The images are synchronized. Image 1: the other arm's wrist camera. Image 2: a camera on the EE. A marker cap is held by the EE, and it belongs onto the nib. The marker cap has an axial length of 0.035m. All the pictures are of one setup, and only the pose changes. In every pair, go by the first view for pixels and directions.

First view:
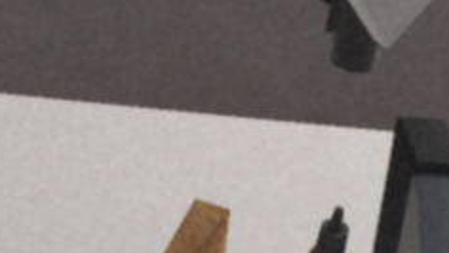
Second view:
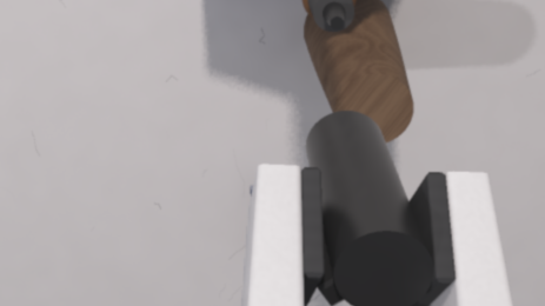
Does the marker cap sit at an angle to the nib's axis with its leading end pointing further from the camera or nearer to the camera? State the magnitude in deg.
Further, 2°

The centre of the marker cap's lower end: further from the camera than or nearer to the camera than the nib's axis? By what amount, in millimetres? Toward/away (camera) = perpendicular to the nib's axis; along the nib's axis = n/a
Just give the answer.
Nearer, 1.3 mm

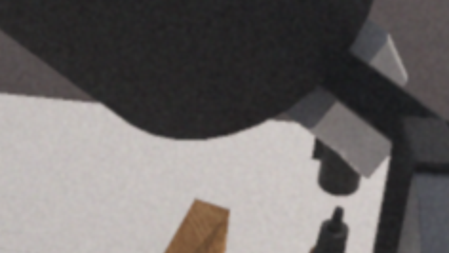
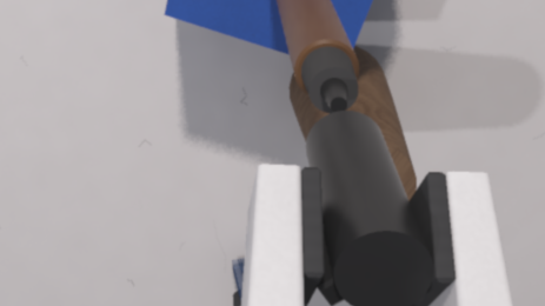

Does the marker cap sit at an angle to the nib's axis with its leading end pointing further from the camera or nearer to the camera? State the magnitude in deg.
Further, 3°

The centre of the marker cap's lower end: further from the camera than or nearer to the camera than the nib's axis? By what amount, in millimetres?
Nearer, 2.0 mm

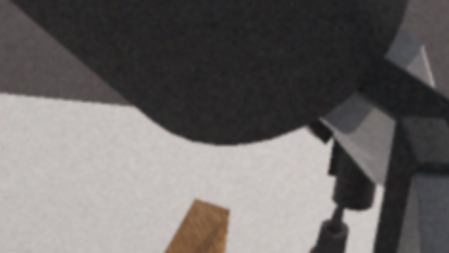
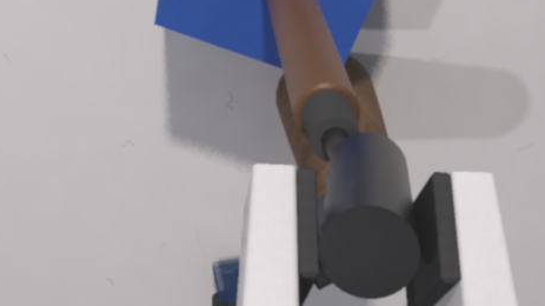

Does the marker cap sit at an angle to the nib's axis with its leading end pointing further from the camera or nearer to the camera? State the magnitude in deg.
Nearer, 13°

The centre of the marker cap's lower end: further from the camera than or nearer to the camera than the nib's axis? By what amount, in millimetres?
Nearer, 1.7 mm

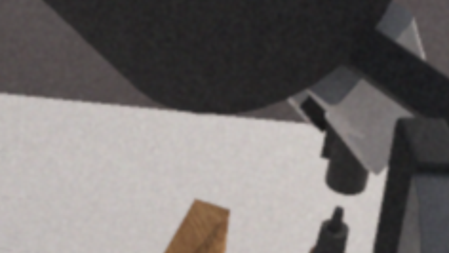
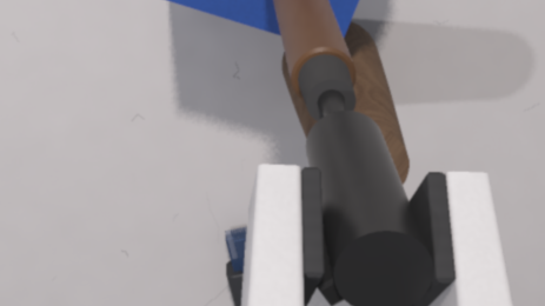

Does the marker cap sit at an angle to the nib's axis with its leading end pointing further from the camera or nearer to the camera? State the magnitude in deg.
0°

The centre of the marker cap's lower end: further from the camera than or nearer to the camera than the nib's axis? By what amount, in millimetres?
0.0 mm

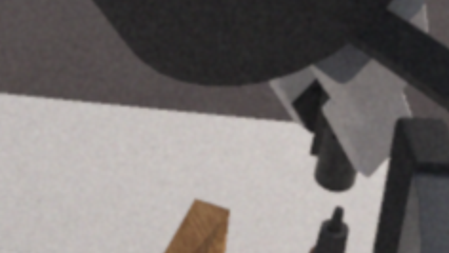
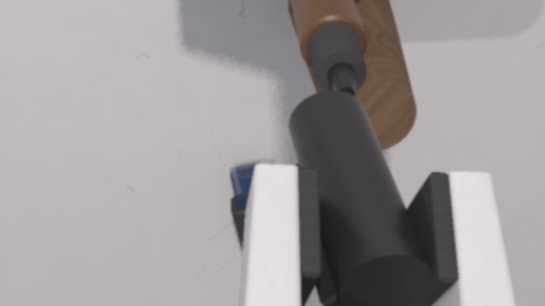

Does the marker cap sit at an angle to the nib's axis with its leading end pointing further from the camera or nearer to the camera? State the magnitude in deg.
Further, 9°

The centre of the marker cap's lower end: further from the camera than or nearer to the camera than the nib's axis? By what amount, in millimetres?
Further, 2.5 mm

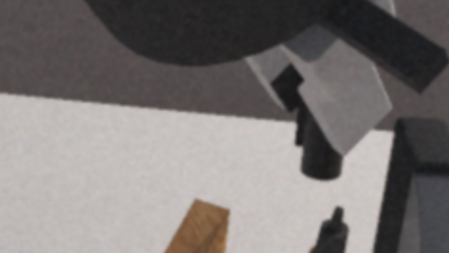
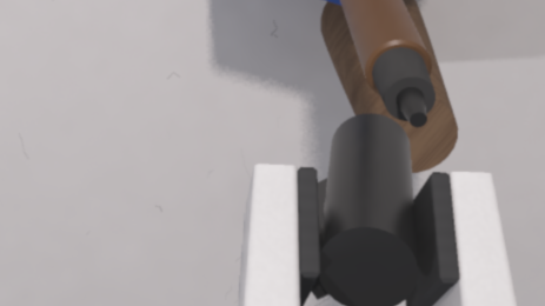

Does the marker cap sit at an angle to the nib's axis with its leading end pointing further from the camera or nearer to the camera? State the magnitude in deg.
Nearer, 10°

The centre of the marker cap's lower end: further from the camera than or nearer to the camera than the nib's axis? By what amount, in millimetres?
Further, 4.9 mm
